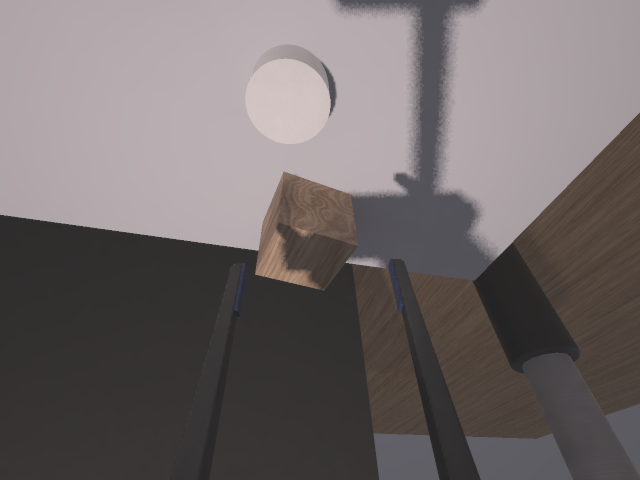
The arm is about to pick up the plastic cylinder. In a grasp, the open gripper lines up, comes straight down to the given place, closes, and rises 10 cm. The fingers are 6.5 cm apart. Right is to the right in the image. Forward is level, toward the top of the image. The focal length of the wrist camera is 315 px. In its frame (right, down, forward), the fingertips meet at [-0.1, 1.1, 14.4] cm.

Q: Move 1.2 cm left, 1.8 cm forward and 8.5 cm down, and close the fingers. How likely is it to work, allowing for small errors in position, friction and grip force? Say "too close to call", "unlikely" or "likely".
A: unlikely

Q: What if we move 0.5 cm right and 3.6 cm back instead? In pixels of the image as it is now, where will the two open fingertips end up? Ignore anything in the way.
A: [266, 309] and [386, 305]

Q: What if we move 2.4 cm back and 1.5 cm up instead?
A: [251, 321] and [386, 317]

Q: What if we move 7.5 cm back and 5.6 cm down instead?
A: [273, 271] and [360, 268]

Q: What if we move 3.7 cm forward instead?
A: [230, 204] and [404, 199]

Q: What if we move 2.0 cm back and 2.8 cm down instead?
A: [259, 251] and [374, 248]

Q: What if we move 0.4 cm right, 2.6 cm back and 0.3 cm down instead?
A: [262, 293] and [387, 290]

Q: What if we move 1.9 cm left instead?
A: [204, 267] and [347, 263]

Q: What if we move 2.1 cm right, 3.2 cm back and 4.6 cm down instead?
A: [298, 240] and [401, 237]
